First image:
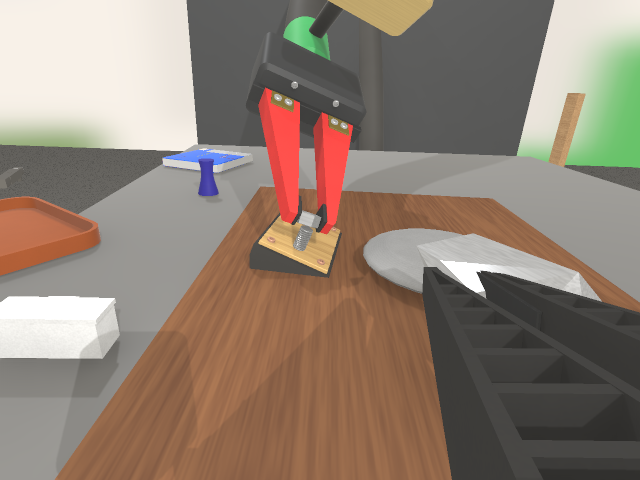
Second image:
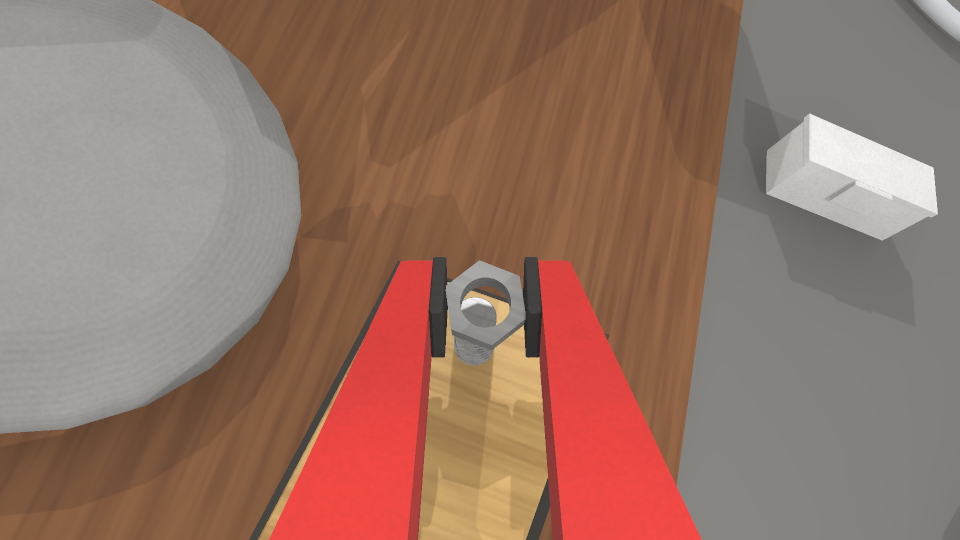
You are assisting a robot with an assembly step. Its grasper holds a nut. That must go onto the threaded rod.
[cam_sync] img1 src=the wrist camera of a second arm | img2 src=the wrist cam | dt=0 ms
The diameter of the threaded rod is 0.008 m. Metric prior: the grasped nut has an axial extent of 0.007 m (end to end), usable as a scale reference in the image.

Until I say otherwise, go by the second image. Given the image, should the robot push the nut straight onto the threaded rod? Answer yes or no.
No. Swing the nut's tail end 18 degrees further from the camera, pivoting on its leading end. Shift the nut 1.8 mm to the left. Then guide it straight on.
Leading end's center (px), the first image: (305, 224)
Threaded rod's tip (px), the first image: (307, 228)
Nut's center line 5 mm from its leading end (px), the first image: (308, 216)
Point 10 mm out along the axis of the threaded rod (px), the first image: (313, 213)
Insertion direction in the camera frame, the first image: [-0.38, 0.83, 0.41]
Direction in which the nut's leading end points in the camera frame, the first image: [-0.32, 0.94, 0.12]
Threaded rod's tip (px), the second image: (475, 315)
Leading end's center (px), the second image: (485, 309)
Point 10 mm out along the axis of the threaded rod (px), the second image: (476, 286)
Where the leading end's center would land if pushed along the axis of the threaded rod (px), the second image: (484, 315)
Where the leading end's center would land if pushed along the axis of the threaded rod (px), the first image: (304, 227)
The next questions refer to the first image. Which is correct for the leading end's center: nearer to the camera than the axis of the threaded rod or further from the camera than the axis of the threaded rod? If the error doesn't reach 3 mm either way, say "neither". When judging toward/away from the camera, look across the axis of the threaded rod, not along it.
neither
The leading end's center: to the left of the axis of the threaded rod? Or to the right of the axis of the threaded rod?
Left
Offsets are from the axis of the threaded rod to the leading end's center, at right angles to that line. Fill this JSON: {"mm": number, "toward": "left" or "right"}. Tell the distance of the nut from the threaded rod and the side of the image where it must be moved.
{"mm": 1.7, "toward": "right"}
